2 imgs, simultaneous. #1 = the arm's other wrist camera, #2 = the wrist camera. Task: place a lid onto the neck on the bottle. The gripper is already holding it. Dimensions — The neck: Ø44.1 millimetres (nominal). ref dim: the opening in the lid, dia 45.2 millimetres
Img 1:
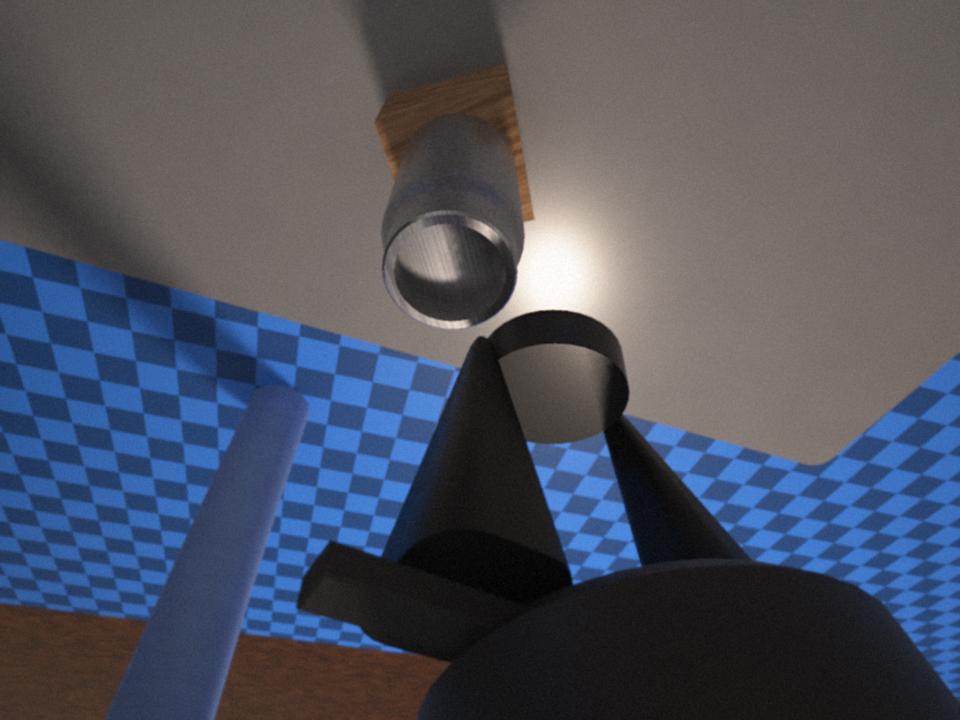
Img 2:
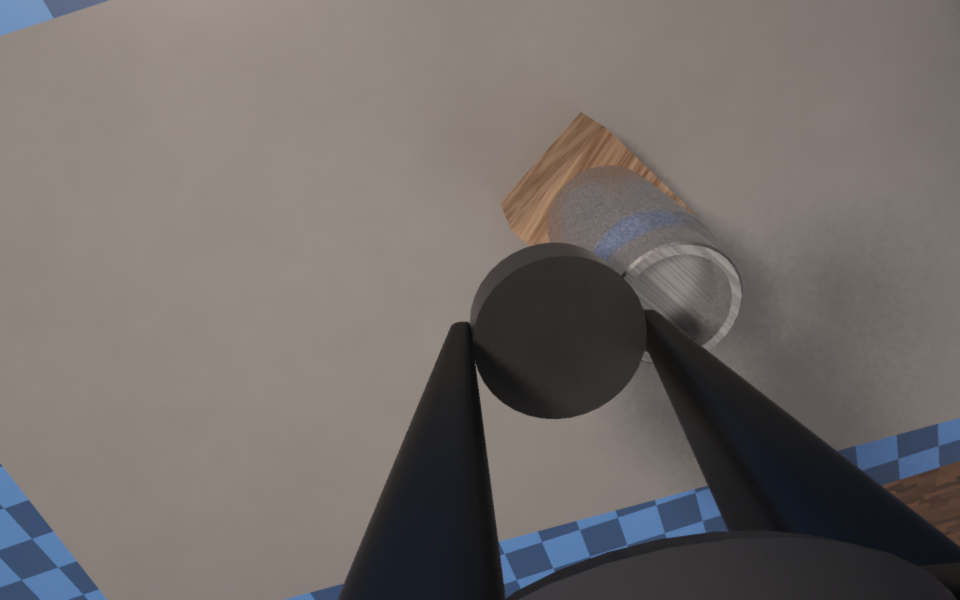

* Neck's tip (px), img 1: (449, 275)
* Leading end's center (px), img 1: (550, 363)
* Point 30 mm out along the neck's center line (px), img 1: (445, 330)
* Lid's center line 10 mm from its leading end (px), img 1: (551, 385)
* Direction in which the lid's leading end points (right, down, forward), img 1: [0.06, -0.70, 0.71]
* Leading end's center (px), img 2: (550, 321)
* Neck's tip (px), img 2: (676, 307)
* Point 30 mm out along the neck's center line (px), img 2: (716, 353)
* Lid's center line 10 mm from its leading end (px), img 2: (556, 333)
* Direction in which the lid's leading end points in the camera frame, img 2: [-0.06, -0.31, 0.95]
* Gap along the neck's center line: 12 mm
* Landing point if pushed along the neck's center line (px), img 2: (543, 304)
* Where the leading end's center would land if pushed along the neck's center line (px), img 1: (547, 342)
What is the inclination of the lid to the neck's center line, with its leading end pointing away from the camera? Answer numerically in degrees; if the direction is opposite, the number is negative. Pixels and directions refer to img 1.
-5
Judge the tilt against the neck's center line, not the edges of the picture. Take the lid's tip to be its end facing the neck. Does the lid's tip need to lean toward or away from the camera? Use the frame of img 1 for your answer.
It needs to lean away from the camera.
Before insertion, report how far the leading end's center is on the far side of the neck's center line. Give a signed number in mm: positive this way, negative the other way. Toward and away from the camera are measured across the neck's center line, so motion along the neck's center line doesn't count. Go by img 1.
29
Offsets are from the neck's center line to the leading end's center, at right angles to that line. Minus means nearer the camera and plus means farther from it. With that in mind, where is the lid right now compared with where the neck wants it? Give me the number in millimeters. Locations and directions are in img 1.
+29 mm
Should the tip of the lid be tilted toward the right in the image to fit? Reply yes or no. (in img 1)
no
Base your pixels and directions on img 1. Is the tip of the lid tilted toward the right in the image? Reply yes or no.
yes
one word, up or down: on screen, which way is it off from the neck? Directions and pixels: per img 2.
up
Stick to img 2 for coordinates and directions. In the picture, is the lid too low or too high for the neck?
It's too high in the picture.
